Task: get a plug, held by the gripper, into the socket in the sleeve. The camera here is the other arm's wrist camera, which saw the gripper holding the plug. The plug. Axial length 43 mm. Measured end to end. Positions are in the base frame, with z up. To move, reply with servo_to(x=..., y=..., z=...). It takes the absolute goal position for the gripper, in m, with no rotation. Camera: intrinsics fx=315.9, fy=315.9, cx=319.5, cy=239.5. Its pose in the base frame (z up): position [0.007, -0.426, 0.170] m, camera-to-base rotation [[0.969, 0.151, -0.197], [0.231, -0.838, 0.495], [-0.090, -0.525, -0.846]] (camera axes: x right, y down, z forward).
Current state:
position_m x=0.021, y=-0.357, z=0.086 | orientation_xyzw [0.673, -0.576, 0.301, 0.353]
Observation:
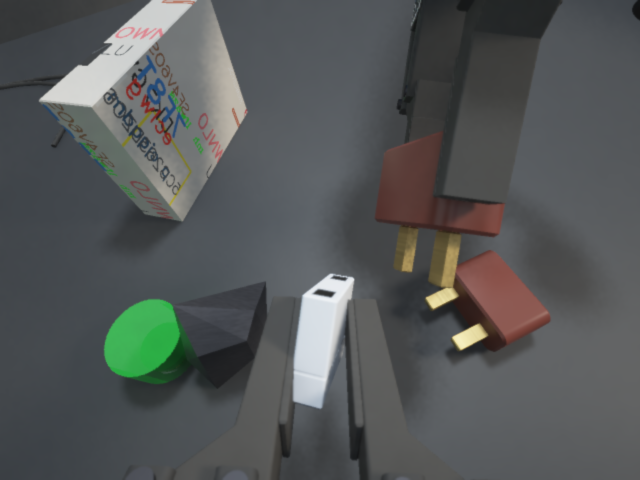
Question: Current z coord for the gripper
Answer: 0.086
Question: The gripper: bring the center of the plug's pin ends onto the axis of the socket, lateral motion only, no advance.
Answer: servo_to(x=-0.004, y=-0.371, z=0.106)
